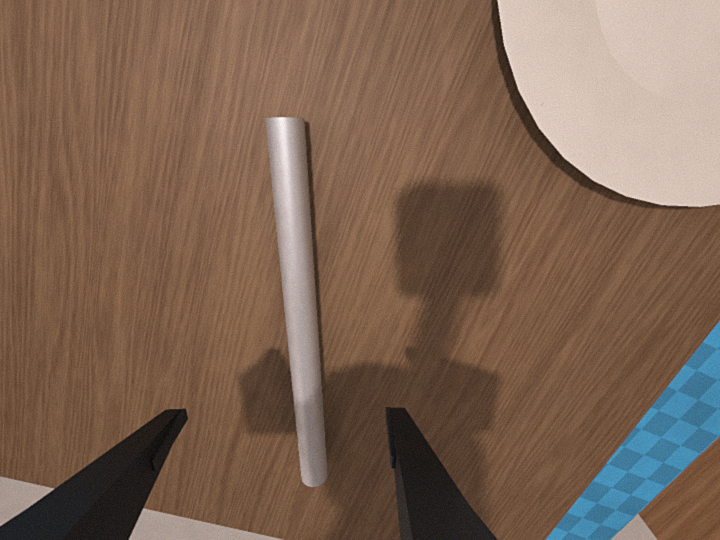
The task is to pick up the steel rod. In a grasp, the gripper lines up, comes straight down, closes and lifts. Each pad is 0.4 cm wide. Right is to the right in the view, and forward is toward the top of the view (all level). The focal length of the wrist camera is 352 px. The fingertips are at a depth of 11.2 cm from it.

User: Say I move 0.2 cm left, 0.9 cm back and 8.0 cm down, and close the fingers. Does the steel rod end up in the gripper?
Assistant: Yes.

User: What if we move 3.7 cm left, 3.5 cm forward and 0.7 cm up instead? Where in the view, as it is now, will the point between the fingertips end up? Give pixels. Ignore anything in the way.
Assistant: (133, 326)

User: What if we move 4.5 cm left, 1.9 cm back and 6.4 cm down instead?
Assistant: (224, 350)
